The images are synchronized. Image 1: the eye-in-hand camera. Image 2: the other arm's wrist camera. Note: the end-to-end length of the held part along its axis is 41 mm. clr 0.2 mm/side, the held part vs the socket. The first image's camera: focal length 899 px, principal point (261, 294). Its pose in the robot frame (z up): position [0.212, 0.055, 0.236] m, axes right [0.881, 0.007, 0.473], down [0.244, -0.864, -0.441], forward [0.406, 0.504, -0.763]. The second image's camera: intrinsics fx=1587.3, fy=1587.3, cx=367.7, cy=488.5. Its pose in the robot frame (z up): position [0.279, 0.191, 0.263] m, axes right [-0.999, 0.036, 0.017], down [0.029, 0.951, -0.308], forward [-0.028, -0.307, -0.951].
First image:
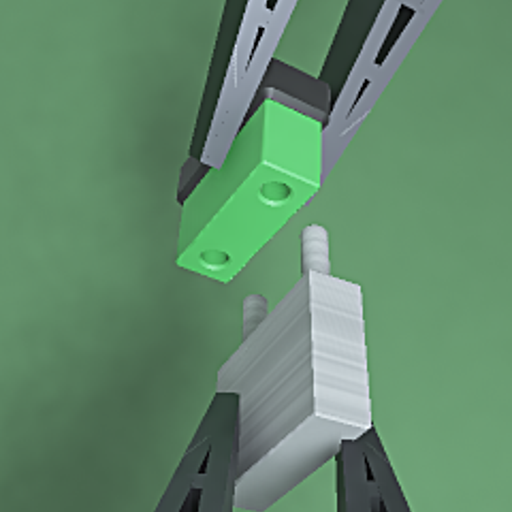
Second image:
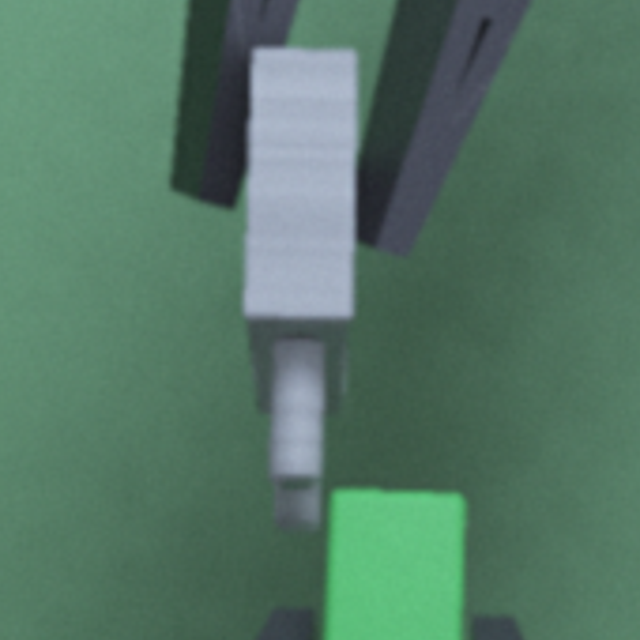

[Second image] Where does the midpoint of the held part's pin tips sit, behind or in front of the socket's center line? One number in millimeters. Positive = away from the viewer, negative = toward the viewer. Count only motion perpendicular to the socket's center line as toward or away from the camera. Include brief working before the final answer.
The second image: leading end at (296, 509), socket at (396, 538)
The first image: leading end at (283, 267), socket at (243, 228)
Let g be the gap along the axis, d the offset away from the second image's camera, and s the offset to the right in the second image
s ≈ -10.0 mm
In the second image it looks 2.5 mm out along the axis: 0.97 g - 0.23 d - 0.01 s = 2.5
In the first image it looks 6.6 mm out along the axis: 0.78 g + 0.57 d - 0.25 s = 6.6
Solving: g = 3.2 mm, d = 2.9 mm
So: 2.9
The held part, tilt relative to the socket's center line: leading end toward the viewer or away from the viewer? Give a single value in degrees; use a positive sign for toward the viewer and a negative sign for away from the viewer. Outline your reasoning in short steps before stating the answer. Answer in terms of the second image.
Leading end at (296, 509)
30 mm back along its center line: (303, 225)
If it were straight, that would be at (310, 232)
The difference has a component of 7.0 px toward the viewer
At about 4.04 px/mm, that's 7.0 / 4.04 = 1.7 mm
Its rear end leans asin(1.7 / 30) = 3° that way, so its leading end points away from the viewer
So: -3
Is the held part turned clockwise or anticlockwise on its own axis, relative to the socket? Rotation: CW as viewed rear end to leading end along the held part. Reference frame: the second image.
anticlockwise
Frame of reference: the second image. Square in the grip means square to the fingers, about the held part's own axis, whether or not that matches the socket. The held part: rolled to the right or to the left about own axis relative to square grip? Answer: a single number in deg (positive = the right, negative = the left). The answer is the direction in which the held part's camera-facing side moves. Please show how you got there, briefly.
Across its leading end, its midline runs from (272, 509) to (319, 510)
Square in the fingers, that would run from (275, 507) to (316, 512)
So it's rolled about 28° to the left
So: -28
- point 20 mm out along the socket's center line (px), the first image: (235, 320)
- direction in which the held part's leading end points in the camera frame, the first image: [0.00, -0.80, 0.60]
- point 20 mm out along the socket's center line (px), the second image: (402, 345)
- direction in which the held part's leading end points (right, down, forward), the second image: [-0.02, 0.98, -0.21]
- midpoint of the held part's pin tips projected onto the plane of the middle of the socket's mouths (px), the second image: (294, 540)
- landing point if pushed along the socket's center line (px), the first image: (283, 254)
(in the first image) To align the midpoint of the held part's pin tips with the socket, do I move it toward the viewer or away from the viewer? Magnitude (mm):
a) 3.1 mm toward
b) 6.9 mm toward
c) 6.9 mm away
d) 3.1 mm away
b
